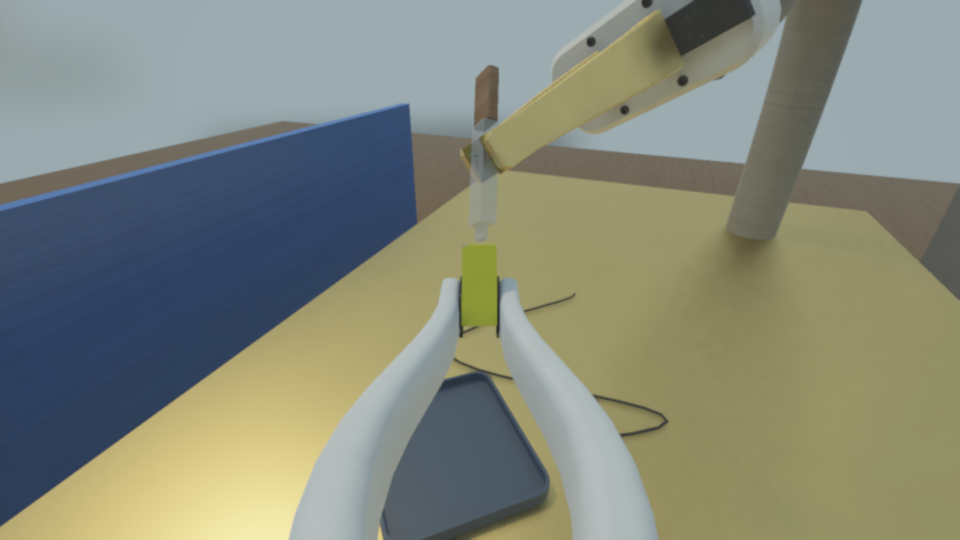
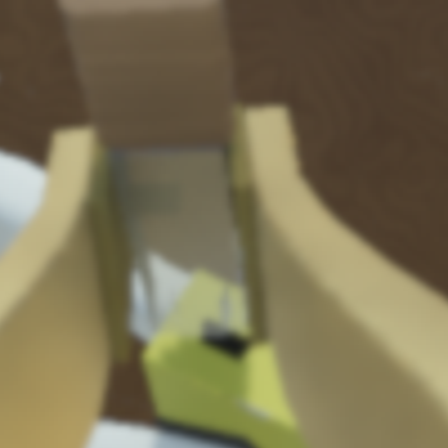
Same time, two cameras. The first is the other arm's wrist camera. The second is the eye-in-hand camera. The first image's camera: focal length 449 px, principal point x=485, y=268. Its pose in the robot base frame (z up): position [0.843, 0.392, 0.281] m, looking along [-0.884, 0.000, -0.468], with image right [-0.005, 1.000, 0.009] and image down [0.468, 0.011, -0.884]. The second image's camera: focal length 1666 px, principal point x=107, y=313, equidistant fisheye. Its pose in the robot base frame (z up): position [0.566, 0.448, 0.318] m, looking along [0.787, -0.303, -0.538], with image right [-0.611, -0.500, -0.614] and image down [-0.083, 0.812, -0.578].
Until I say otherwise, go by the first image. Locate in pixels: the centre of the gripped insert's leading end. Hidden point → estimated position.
x=481, y=240
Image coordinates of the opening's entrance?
x=480, y=248
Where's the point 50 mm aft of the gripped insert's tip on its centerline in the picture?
x=485, y=108
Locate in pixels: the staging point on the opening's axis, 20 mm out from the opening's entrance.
x=480, y=194
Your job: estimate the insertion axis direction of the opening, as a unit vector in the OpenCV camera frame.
[0.00, 0.99, -0.14]
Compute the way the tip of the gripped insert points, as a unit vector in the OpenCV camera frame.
[-0.03, 0.99, -0.17]
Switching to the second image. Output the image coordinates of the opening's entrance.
x=225, y=340
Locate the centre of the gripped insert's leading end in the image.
x=203, y=325
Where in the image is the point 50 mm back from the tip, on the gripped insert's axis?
x=158, y=82
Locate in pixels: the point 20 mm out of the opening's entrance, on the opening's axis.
x=211, y=255
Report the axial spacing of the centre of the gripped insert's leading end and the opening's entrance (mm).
2.5 mm
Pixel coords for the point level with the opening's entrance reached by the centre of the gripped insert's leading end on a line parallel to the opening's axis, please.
x=205, y=335
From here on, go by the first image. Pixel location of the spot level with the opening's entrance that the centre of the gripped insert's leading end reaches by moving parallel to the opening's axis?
x=481, y=246
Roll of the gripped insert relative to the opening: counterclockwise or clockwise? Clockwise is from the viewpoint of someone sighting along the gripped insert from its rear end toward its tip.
Counterclockwise
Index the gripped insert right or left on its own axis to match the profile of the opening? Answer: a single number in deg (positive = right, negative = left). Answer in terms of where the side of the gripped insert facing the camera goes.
-29
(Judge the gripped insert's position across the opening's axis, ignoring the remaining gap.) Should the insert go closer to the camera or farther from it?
Farther
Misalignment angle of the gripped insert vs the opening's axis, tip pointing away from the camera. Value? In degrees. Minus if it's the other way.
-1
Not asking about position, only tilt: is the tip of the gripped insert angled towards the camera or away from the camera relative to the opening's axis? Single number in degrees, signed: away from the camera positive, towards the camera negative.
-1
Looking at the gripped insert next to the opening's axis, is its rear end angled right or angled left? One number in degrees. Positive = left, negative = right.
-2
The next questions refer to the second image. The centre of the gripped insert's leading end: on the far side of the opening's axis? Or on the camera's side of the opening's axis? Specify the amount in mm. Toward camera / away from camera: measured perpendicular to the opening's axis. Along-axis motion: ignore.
Far side, 1.0 mm
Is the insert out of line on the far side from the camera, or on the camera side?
On the far side from the camera, 1.0 mm.
